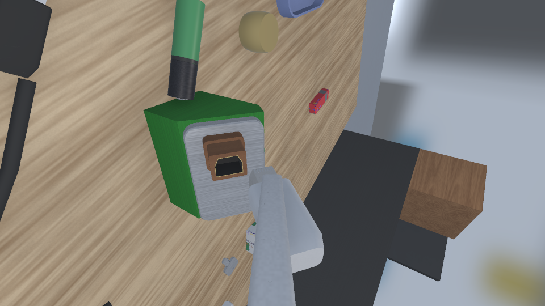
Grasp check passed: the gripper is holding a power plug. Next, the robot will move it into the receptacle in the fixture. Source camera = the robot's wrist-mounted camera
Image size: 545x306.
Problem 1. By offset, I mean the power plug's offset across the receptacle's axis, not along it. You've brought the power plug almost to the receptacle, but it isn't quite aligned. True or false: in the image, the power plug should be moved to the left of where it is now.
True
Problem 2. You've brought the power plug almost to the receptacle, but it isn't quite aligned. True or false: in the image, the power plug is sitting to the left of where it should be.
False
